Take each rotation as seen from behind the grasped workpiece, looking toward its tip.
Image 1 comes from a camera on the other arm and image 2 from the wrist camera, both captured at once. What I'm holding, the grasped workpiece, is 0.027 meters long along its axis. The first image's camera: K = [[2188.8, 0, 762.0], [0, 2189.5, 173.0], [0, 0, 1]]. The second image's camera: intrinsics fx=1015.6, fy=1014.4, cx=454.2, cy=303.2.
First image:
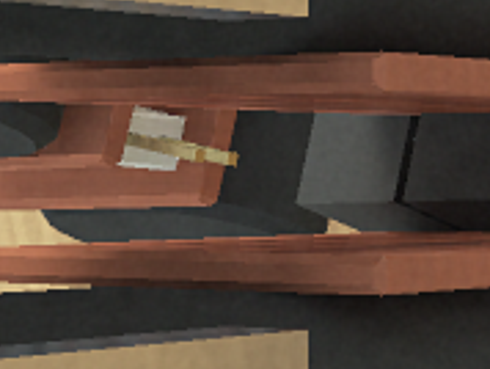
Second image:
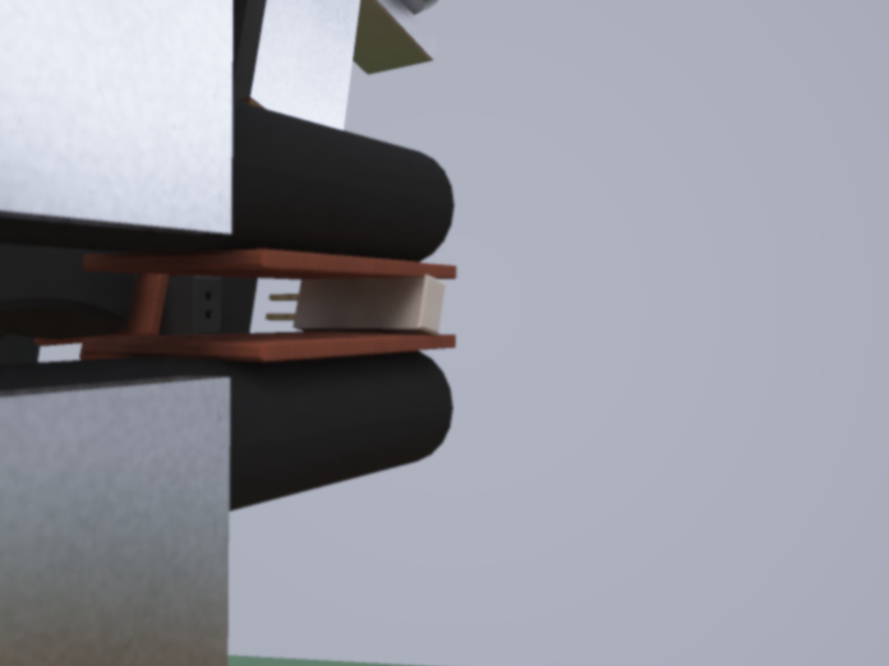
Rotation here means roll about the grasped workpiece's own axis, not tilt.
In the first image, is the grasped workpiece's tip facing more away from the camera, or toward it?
toward
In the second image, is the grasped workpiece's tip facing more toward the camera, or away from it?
away
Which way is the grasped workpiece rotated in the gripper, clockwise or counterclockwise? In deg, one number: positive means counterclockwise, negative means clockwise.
-13
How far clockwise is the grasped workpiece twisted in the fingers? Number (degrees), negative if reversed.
+13
